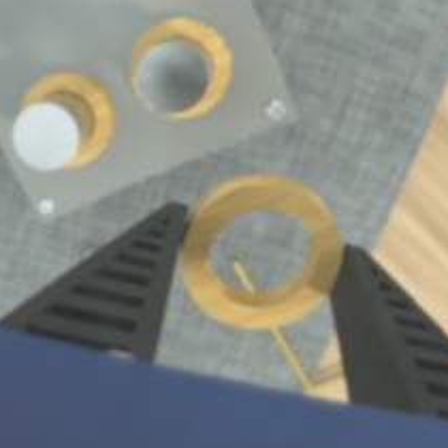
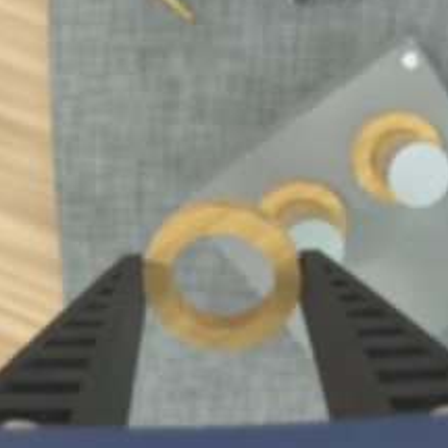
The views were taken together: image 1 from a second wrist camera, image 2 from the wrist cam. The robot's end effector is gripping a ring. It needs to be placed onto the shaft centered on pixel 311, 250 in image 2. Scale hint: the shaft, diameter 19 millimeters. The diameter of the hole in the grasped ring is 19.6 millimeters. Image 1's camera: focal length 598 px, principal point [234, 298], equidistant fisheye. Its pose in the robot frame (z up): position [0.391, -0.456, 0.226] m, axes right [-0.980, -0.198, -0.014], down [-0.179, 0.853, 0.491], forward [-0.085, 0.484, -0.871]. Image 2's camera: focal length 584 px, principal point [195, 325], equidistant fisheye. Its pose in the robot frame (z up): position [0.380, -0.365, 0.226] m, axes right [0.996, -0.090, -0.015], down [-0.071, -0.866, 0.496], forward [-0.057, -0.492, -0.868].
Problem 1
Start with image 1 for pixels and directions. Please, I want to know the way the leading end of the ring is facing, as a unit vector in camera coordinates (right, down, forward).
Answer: [-0.09, -0.51, 0.86]
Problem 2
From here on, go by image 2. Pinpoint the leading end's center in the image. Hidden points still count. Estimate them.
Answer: [223, 270]
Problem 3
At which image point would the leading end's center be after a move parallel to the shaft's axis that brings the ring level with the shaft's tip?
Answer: [217, 191]
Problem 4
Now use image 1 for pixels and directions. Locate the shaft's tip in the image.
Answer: [172, 78]
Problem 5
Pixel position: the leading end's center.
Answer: [258, 247]
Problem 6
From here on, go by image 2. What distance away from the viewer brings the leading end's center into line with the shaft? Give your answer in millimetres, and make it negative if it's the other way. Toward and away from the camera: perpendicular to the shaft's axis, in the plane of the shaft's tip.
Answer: 24.5
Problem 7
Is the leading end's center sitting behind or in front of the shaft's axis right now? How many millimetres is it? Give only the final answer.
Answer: In front, 24.5 mm
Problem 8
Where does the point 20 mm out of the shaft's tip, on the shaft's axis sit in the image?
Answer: [324, 280]
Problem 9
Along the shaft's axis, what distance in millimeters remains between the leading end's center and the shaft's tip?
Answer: 52.1 mm
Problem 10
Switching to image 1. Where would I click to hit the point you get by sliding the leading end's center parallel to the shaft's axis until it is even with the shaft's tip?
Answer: [254, 166]
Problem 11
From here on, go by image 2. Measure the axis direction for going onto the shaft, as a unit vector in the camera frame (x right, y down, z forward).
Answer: [0.01, -0.50, 0.87]
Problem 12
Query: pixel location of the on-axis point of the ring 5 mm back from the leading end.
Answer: [221, 281]
